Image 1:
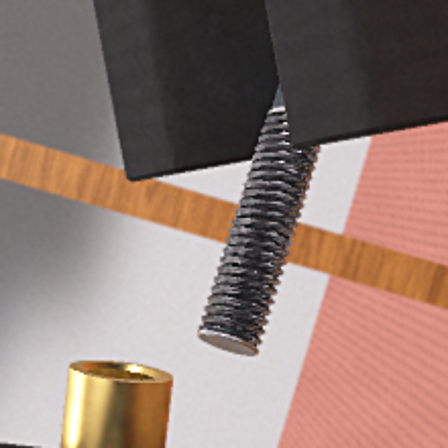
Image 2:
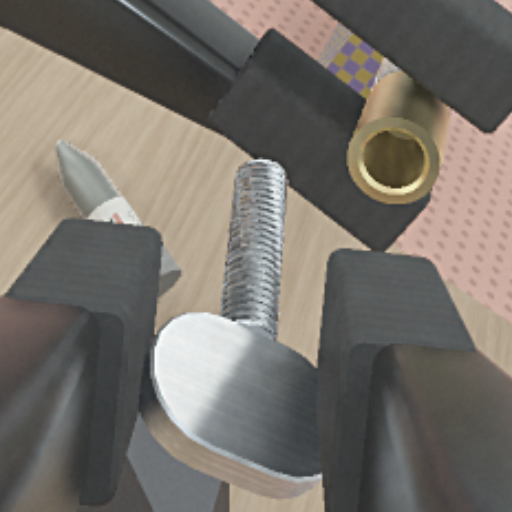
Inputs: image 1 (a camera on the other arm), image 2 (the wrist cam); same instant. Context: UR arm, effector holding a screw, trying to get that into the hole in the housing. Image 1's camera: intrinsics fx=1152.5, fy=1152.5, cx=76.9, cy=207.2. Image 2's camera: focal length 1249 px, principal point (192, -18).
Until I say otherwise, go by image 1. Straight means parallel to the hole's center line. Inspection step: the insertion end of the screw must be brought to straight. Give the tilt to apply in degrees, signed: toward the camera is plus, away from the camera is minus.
-20°

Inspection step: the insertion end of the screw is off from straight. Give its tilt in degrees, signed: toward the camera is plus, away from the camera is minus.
20°

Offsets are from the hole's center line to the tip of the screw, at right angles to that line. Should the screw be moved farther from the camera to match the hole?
Yes

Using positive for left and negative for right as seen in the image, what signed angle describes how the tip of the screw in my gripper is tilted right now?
11°

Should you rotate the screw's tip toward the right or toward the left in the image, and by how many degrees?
Toward the right, 11°

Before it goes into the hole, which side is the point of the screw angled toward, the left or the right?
It's angled toward the left.

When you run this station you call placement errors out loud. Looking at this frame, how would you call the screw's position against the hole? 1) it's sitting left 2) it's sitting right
2

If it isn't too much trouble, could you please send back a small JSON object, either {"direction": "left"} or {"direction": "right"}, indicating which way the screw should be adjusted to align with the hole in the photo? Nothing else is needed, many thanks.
{"direction": "left"}

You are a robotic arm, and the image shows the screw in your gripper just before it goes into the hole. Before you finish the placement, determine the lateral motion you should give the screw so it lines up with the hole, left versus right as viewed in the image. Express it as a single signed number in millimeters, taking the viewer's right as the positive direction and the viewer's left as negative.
-9.6 mm
